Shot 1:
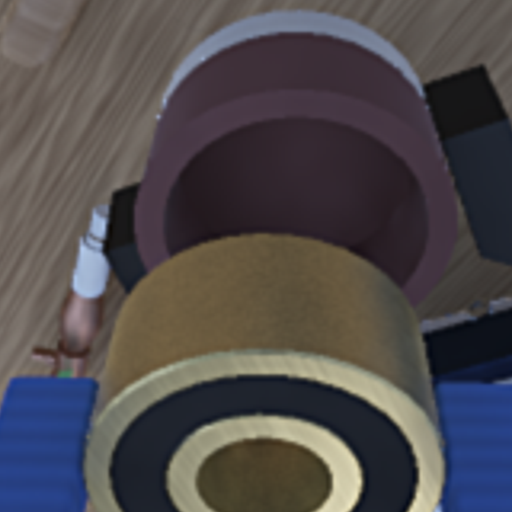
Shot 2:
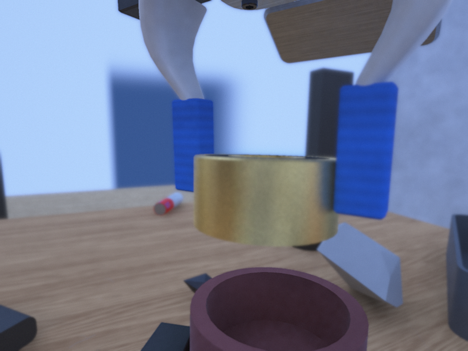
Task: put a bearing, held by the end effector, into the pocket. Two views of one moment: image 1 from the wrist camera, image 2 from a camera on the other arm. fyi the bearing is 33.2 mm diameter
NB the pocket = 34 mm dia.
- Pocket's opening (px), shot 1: (296, 232)
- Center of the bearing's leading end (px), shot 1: (267, 357)
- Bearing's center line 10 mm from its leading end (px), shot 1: (265, 433)
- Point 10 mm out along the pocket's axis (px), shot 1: (296, 284)
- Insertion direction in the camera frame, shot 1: [0.00, -0.50, 0.86]
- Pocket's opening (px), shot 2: (275, 302)
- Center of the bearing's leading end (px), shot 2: (264, 221)
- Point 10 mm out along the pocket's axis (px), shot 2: (277, 263)
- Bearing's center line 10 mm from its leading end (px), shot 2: (265, 180)
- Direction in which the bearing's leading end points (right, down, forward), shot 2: [-0.02, 0.99, 0.11]
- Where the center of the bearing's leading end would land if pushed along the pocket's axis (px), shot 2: (261, 301)
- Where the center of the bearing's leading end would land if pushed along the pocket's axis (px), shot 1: (271, 241)

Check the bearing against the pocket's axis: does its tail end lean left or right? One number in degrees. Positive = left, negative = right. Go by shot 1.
0

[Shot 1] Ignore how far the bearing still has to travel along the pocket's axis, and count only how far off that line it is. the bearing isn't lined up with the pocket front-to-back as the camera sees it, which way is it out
back, away from the camera

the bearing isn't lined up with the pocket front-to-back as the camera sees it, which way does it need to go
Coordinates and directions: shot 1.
forward, toward the camera
